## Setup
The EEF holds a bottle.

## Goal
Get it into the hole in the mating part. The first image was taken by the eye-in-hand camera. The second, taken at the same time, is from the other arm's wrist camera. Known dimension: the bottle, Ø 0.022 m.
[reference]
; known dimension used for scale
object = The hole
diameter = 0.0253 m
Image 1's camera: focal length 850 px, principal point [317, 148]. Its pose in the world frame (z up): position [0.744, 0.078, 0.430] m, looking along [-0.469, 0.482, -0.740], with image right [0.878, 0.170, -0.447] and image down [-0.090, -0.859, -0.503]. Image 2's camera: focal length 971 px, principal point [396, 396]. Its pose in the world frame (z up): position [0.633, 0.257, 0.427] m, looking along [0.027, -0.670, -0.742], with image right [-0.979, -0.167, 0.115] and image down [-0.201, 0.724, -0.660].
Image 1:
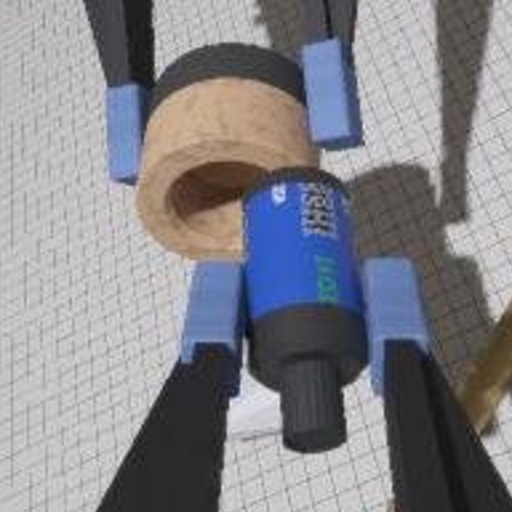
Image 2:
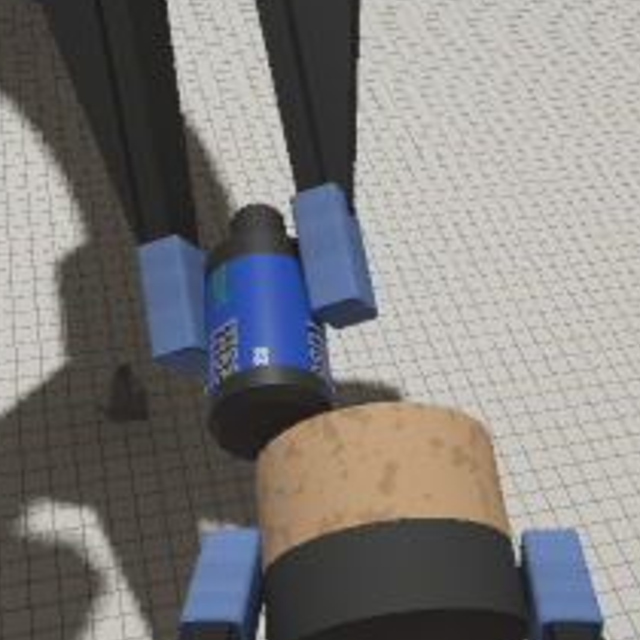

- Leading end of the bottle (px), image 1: [294, 192]
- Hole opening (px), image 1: [229, 207]
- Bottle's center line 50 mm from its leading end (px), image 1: [314, 427]
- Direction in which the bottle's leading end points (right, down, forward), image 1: [-0.08, -0.76, 0.64]
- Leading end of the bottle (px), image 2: [273, 433]
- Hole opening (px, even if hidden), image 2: [374, 460]
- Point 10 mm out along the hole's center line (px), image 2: [367, 410]
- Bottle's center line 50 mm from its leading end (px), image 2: [258, 231]
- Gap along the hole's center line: 5.3 mm
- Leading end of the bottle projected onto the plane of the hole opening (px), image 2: [275, 461]
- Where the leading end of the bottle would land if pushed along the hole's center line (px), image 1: [294, 174]

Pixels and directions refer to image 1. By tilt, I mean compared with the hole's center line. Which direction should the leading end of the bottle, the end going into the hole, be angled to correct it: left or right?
right

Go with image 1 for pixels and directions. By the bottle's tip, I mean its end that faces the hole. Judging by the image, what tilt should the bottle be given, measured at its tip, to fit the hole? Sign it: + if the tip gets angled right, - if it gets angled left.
3.1°

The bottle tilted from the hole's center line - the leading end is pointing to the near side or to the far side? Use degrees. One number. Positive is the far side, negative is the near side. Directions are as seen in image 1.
-6.9

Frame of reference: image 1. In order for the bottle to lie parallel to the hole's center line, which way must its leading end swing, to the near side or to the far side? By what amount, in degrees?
Far side, 6.9°

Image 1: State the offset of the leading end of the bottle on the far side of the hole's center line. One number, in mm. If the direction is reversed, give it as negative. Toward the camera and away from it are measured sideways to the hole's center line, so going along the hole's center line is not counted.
-10.4

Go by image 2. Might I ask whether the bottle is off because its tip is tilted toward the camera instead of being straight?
Yes

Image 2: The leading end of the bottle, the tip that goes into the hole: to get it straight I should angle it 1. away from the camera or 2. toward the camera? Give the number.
1

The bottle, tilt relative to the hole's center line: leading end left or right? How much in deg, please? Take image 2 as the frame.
Right, 0.1°
